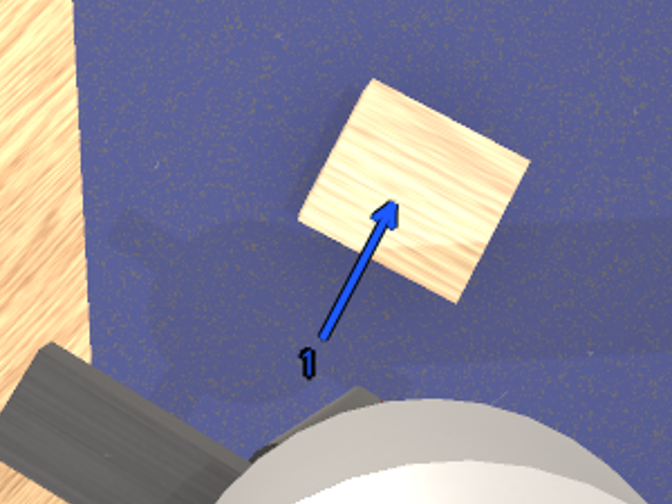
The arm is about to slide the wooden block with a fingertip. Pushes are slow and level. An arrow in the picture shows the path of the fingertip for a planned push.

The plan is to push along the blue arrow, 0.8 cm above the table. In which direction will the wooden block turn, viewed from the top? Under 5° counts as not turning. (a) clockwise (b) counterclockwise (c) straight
c

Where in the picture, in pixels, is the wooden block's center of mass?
[405, 188]

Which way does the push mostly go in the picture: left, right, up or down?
up
